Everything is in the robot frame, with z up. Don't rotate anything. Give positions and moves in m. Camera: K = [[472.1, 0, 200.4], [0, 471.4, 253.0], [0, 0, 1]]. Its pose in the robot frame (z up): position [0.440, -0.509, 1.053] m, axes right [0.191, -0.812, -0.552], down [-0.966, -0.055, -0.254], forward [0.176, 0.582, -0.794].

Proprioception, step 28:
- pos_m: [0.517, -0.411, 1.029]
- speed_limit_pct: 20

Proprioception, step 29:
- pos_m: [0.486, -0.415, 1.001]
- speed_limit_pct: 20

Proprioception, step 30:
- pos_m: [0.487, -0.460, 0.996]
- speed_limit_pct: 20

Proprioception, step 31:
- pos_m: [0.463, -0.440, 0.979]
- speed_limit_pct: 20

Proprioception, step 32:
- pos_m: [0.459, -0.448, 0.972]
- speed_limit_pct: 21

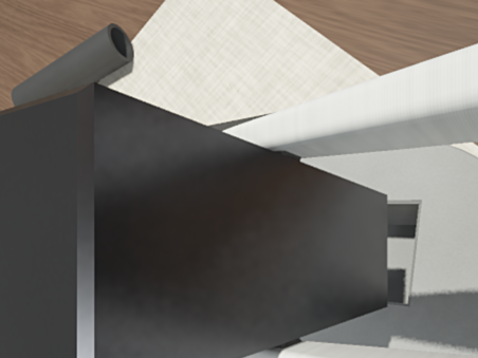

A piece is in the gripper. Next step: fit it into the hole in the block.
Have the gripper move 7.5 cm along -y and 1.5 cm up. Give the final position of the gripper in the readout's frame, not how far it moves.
[0.459, -0.523, 0.987]
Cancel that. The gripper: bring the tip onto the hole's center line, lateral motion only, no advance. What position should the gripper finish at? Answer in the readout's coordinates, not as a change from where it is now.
[0.465, -0.451, 0.972]
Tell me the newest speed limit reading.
21%
